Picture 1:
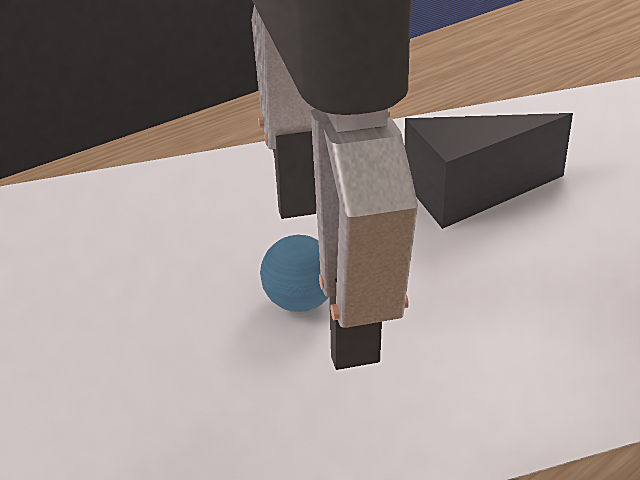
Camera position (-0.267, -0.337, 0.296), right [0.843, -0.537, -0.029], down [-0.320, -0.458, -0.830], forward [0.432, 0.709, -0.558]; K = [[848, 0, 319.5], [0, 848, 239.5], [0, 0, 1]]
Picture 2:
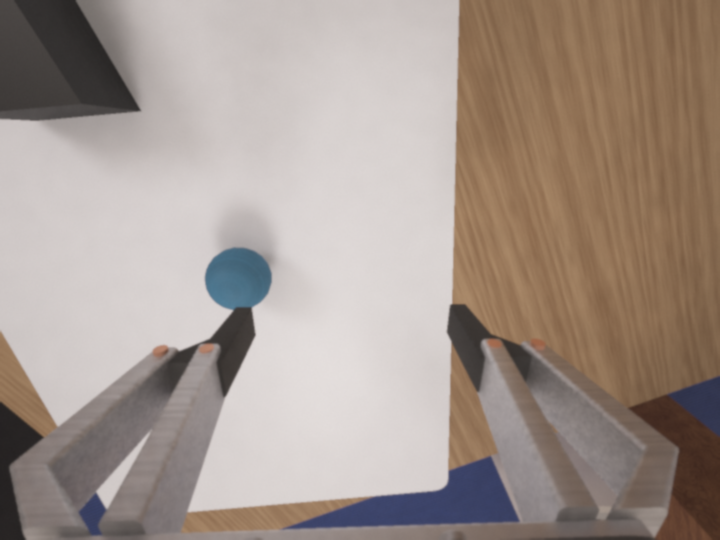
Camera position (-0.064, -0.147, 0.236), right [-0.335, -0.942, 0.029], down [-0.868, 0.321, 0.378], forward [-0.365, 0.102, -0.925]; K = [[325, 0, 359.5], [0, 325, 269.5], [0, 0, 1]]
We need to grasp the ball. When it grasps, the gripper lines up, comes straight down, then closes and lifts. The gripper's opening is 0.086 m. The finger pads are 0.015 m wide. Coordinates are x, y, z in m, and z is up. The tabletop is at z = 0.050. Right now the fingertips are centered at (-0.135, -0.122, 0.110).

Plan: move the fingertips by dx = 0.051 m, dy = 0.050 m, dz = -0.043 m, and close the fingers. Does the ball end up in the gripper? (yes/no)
no
